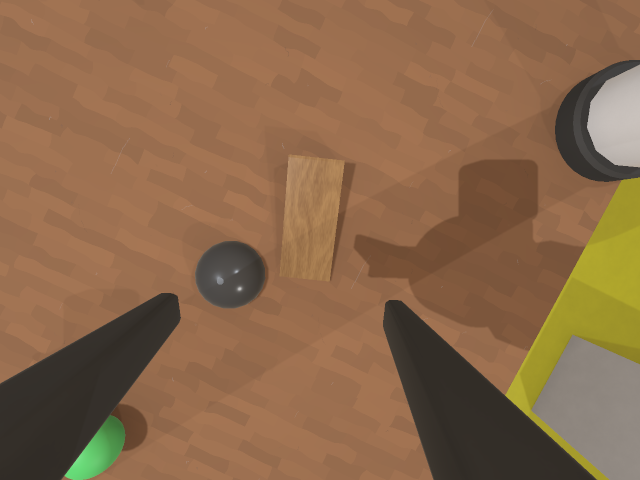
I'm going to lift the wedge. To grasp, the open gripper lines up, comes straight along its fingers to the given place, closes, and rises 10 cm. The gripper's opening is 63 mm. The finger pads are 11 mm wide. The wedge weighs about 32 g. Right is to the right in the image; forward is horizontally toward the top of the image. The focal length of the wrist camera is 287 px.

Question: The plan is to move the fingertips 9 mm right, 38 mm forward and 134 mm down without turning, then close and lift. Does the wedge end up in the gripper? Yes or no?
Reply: No

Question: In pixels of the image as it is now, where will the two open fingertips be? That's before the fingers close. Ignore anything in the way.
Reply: (273, 206) and (355, 209)

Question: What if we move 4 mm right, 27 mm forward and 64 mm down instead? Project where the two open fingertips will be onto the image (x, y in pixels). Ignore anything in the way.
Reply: (243, 220) and (364, 224)

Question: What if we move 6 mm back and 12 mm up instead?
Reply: (157, 342) and (394, 349)
